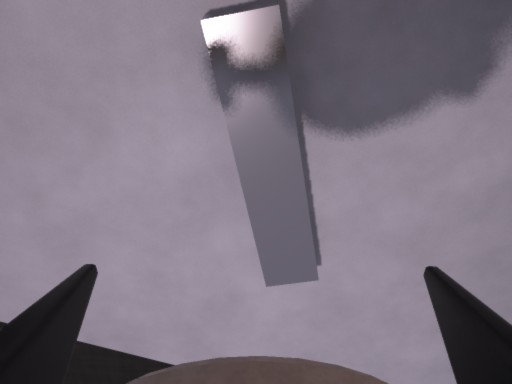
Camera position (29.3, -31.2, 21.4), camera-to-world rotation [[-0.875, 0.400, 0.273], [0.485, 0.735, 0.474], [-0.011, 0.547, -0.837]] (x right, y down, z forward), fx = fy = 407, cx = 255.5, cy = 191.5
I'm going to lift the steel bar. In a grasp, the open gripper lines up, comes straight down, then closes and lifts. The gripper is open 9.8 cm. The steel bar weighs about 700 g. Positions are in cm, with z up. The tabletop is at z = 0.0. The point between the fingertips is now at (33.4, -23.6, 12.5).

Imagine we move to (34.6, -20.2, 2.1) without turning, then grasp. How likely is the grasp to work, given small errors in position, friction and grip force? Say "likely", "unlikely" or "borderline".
unlikely

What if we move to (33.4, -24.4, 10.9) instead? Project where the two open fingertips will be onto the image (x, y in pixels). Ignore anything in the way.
(98, 218) and (400, 220)

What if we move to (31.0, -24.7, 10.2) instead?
(155, 170) and (464, 172)

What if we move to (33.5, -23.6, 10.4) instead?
(114, 227) and (400, 229)

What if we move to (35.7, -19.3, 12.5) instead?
(128, 367) and (396, 370)

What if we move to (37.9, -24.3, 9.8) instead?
(17, 248) and (276, 249)

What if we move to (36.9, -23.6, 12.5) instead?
(14, 306) and (317, 309)
